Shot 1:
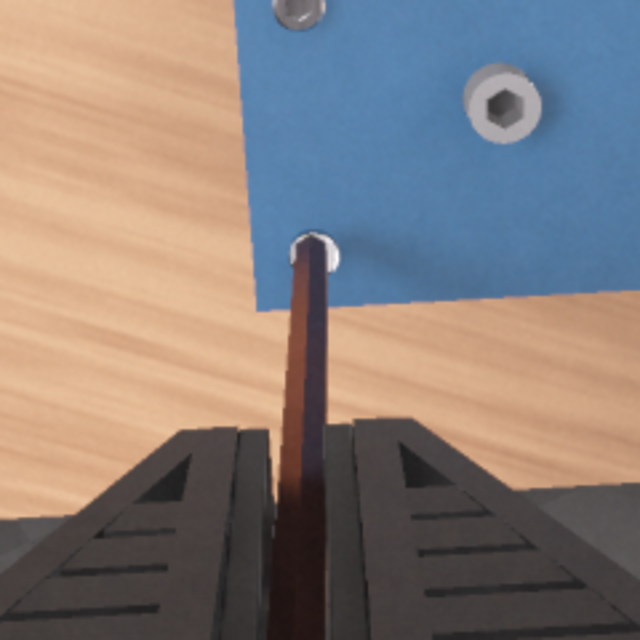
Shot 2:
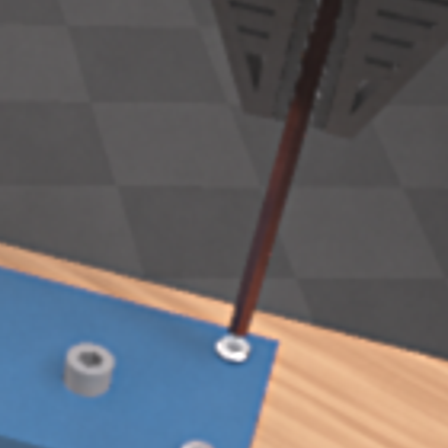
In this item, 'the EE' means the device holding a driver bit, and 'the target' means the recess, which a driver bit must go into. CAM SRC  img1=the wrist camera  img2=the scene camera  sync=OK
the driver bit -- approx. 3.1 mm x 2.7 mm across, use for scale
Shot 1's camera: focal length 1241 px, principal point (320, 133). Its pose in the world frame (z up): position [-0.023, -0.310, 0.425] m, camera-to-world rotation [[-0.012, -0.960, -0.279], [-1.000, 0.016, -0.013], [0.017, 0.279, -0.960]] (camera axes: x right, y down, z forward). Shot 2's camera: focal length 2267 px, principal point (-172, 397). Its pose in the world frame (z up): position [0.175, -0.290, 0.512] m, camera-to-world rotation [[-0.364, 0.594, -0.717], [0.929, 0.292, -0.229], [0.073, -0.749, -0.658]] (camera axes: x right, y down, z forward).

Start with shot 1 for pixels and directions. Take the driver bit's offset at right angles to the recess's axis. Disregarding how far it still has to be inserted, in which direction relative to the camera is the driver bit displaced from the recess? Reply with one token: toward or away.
away
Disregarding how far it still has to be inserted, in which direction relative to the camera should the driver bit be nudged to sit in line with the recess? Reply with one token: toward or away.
toward
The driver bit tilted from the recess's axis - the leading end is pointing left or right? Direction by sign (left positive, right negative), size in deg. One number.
-1
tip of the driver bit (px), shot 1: (311, 250)
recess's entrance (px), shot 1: (505, 108)
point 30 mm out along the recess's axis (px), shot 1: (584, 237)
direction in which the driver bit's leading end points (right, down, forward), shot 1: [0.01, -0.28, 0.96]
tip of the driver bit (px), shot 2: (237, 332)
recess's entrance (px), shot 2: (90, 359)
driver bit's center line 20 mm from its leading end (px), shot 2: (272, 210)
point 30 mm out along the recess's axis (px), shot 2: (127, 169)
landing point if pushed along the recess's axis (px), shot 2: (234, 343)
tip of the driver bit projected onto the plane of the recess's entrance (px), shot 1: (311, 242)
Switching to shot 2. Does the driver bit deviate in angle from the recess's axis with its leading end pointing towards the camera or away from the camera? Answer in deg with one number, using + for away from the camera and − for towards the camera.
0
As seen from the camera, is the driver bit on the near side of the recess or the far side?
far
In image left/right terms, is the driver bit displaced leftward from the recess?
No
